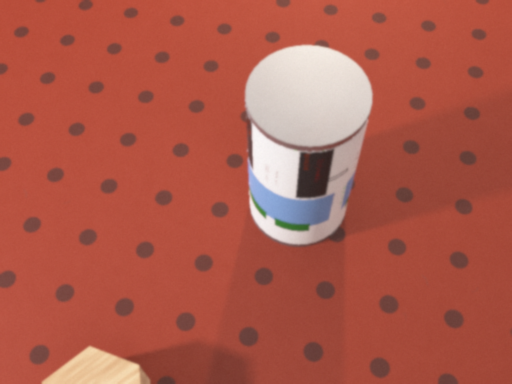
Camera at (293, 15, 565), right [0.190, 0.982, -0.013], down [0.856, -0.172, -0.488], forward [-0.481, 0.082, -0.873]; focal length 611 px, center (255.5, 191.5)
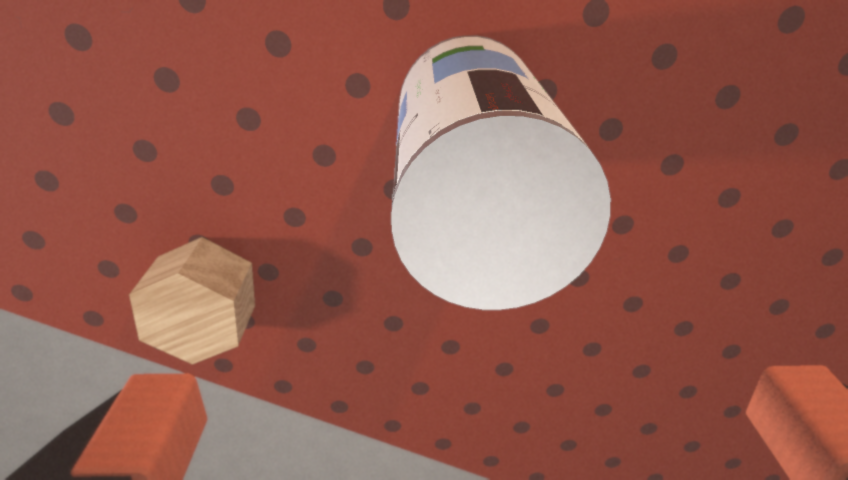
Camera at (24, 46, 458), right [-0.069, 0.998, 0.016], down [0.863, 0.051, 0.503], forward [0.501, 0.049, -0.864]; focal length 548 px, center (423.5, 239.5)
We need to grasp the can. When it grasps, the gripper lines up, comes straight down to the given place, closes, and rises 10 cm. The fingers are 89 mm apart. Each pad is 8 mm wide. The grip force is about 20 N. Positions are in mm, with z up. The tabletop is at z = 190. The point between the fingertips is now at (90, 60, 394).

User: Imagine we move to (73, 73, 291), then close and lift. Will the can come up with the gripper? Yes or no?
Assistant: No

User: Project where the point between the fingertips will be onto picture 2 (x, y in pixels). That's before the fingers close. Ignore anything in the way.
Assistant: (490, 108)

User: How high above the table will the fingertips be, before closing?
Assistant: 101 mm

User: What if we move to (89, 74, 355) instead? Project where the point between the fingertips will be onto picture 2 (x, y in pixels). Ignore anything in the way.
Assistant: (524, 266)

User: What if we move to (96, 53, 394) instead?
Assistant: (431, 419)

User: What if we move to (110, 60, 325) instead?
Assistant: (446, 268)

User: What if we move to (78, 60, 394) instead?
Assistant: (489, 336)

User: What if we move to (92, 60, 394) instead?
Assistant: (477, 405)

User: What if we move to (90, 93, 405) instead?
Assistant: (706, 460)

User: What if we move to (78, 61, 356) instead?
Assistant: (468, 220)

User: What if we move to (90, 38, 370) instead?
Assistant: (351, 301)
